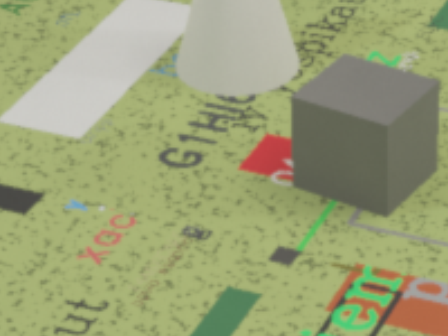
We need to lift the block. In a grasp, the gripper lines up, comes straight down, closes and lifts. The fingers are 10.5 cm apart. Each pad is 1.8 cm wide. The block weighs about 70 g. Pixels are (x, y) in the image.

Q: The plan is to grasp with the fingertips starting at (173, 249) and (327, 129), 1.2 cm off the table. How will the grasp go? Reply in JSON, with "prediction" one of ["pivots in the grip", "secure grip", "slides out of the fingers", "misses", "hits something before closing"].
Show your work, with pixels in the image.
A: Way in: a finger hits the block at (344, 70).
Answer: {"prediction": "hits something before closing"}
